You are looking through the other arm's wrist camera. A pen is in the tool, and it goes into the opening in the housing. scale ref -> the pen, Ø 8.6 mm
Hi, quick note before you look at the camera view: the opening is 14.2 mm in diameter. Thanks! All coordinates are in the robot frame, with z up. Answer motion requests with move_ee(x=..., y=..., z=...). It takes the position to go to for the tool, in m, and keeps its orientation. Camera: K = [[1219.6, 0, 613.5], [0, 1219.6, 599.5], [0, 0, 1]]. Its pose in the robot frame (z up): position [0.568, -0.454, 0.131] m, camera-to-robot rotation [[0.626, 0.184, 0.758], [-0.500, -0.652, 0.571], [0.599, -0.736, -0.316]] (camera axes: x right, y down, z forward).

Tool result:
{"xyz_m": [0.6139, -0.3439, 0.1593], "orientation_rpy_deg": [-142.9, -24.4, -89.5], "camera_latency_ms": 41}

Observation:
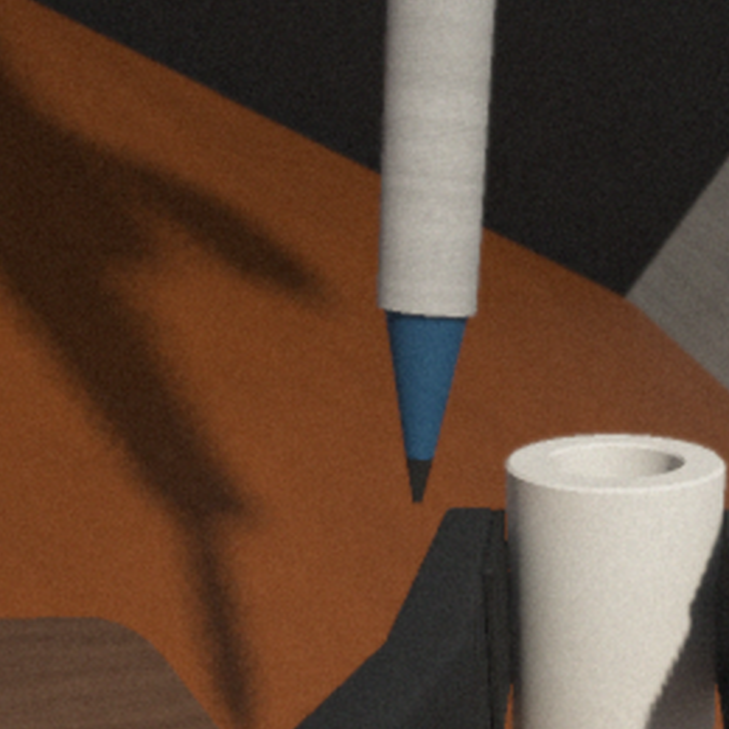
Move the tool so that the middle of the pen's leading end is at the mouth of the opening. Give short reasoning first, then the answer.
Now at [0.6139, -0.3439, 0.1593]
Move by [0.0227, 0.0039, 0.0102]
x: 0.6139 + 0.0227 = 0.6366
y: -0.3439 + 0.0039 = -0.3400
z: 0.1593 + 0.0102 = 0.1695
So: move_ee(x=0.6366, y=-0.3400, z=0.1695)

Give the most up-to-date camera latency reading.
41 ms
